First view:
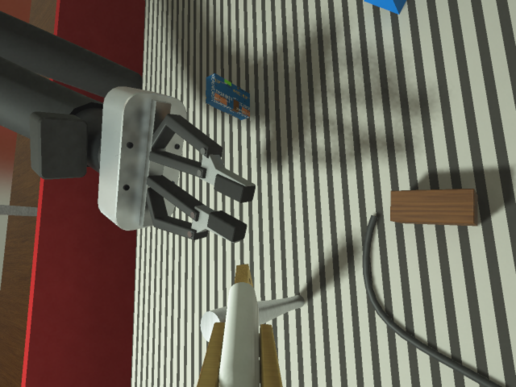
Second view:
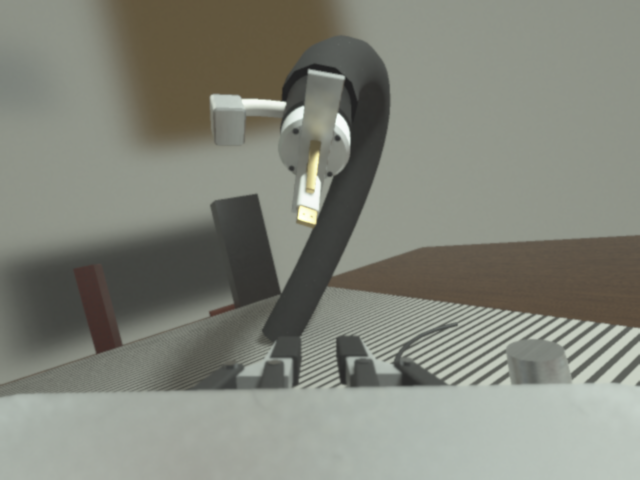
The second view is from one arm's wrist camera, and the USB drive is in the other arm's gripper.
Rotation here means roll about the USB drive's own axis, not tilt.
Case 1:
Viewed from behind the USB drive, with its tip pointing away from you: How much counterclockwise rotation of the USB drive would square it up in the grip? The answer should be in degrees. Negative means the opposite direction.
-13
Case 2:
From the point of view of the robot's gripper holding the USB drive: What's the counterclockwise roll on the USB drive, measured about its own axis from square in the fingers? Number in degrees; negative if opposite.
13
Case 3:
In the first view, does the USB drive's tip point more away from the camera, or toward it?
Away
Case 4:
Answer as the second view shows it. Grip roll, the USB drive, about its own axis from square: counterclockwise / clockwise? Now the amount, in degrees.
13° clockwise
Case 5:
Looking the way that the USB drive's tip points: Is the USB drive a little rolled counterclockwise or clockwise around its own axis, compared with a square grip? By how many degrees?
13° counterclockwise
